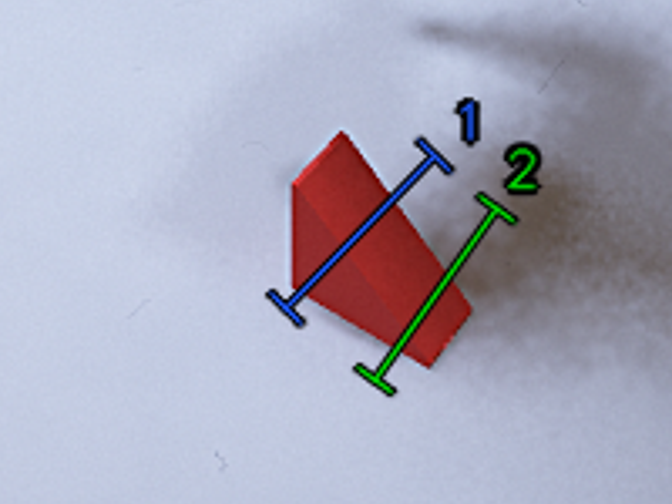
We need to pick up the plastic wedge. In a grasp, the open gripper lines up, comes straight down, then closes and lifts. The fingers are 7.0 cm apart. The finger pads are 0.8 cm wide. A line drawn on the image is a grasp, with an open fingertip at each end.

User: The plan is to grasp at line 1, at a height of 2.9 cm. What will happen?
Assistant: It's held firmly, and lifts cleanly.
